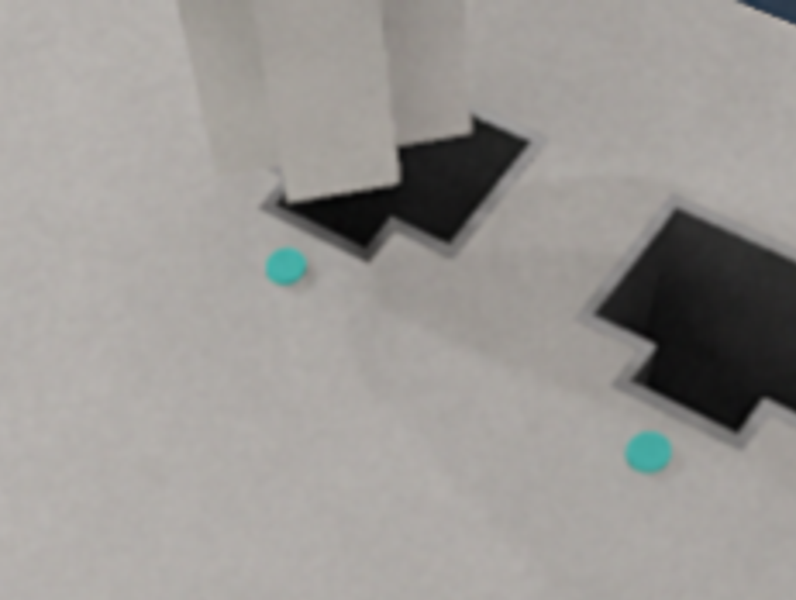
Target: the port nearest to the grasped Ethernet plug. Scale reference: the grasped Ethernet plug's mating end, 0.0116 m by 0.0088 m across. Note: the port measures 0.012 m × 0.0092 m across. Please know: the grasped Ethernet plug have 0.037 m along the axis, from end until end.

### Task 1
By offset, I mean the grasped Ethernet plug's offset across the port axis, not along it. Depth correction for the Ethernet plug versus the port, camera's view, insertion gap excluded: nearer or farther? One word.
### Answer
farther
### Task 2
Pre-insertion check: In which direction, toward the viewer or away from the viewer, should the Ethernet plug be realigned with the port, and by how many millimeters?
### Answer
Away from the viewer, 1.6 mm
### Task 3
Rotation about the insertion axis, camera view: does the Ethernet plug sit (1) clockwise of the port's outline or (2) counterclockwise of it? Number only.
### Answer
2
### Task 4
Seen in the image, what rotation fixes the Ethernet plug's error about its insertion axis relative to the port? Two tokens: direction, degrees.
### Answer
clockwise 37
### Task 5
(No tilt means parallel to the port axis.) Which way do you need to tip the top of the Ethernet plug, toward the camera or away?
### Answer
toward
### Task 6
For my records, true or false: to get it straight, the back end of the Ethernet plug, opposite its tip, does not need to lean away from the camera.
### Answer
True
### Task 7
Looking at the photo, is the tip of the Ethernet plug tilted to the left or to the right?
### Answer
To the right.
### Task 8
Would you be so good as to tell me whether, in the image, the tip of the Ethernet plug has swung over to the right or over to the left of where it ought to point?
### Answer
It has swung 5° over to the right.
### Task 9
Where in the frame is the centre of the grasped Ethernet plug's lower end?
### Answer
(339, 104)
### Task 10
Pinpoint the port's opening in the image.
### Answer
(386, 144)
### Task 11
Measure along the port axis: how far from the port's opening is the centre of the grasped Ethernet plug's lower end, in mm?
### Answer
4.9 mm
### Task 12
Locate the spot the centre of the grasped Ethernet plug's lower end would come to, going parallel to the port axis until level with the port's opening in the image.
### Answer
(340, 174)
